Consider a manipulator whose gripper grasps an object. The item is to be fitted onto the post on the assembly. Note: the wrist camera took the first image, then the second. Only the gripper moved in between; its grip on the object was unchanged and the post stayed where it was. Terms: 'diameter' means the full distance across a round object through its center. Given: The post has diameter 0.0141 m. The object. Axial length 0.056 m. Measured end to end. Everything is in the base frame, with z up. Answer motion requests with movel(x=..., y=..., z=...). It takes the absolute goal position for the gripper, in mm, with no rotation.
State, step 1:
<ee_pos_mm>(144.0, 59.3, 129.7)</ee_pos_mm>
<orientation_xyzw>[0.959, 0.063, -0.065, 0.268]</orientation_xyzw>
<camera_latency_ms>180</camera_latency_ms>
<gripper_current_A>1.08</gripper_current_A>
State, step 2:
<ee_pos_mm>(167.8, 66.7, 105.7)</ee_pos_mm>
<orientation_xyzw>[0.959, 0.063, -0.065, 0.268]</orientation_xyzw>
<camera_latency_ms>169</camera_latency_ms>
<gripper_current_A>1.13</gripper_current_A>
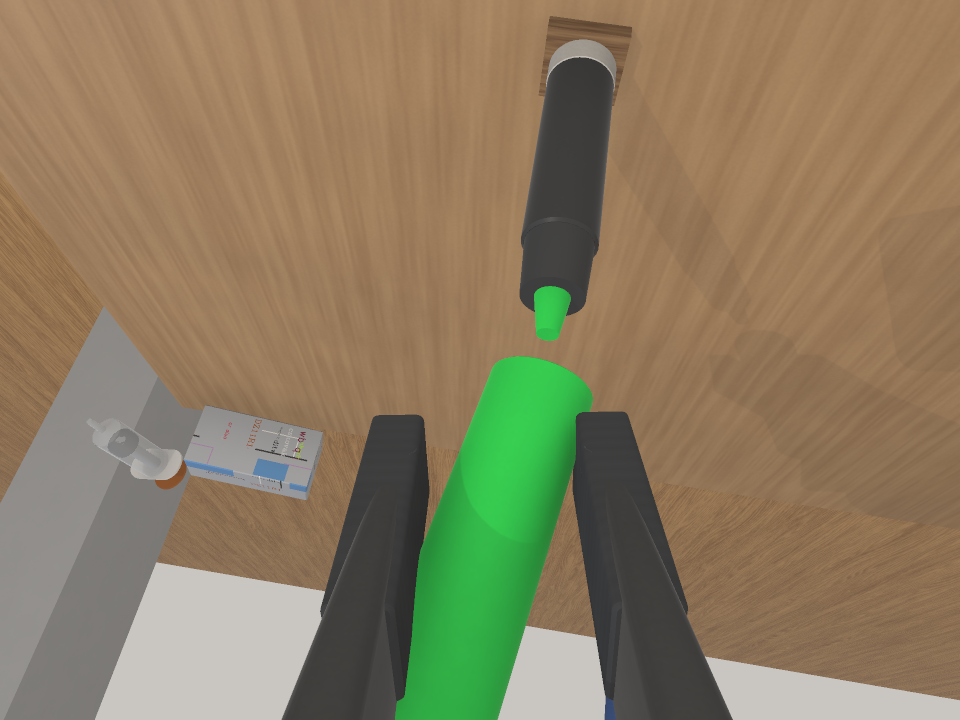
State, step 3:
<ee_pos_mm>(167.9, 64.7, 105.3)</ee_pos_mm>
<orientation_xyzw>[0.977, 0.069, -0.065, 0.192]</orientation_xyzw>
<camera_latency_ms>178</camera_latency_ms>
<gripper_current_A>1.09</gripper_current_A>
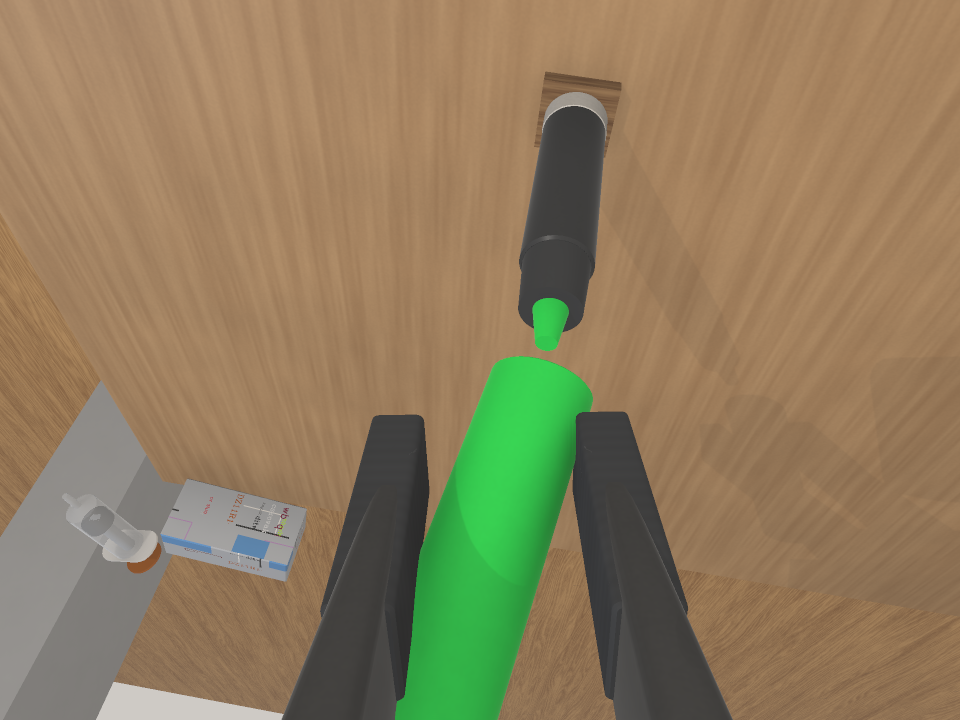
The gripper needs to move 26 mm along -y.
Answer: movel(x=167.9, y=38.7, z=105.3)
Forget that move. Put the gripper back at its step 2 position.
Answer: movel(x=167.8, y=66.7, z=105.7)
